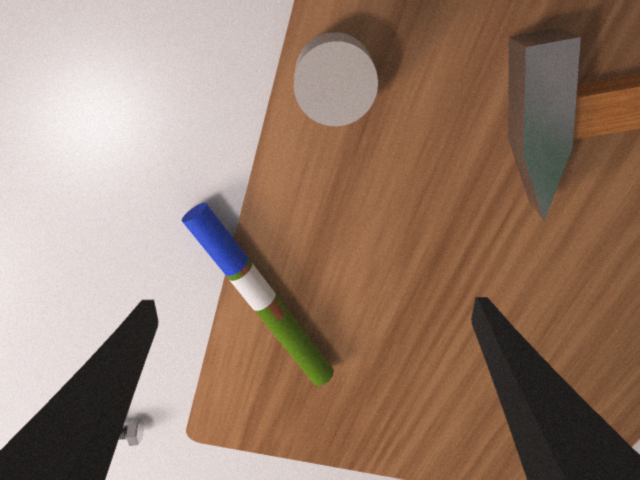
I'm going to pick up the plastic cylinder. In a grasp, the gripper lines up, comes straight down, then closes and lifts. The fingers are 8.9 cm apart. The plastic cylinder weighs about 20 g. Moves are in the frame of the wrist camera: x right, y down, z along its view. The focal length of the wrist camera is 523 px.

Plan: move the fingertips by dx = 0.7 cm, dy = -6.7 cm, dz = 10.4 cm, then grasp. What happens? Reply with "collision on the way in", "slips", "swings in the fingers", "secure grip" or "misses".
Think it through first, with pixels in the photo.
Open fingertips: (238, 141) and (423, 140)
Their height above the table: 1.4 cm
Way in: clear.
Between the pads: nothing. They close 0.4 cm to the side of it.
Answer: misses
